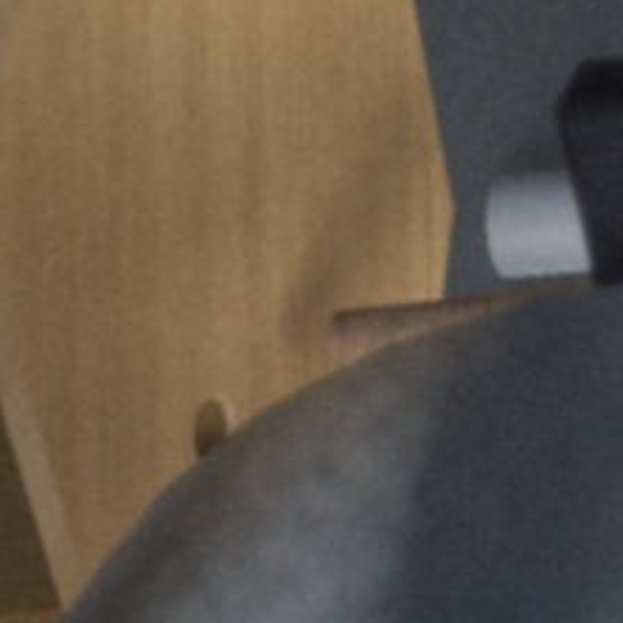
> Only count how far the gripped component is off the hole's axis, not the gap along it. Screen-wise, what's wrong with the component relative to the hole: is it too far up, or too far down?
It's too far up on the screen.
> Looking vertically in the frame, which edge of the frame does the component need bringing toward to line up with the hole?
The bottom edge
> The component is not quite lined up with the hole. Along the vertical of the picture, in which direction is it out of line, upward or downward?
Upward
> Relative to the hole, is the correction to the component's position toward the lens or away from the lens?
Toward the lens
